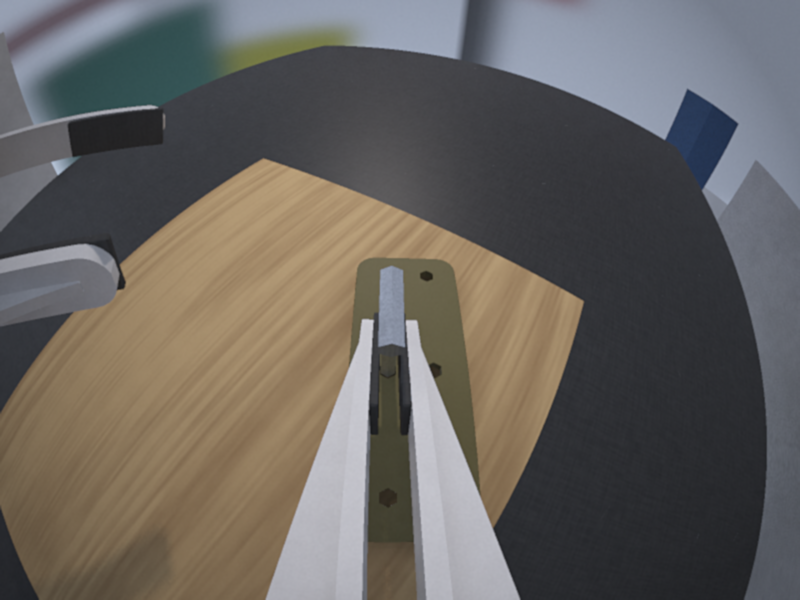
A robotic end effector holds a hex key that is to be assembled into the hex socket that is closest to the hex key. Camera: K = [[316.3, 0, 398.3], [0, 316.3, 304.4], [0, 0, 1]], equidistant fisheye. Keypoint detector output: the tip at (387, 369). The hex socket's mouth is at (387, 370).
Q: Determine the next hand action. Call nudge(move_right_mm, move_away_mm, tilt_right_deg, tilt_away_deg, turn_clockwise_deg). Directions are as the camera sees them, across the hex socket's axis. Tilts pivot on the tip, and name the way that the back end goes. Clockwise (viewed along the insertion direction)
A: nudge(0.1, -0.1, 0, 0, 0)
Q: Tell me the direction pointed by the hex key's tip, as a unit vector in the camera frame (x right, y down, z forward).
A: [-0.05, 0.58, 0.81]
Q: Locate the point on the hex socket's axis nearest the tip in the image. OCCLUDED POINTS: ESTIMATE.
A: (387, 370)
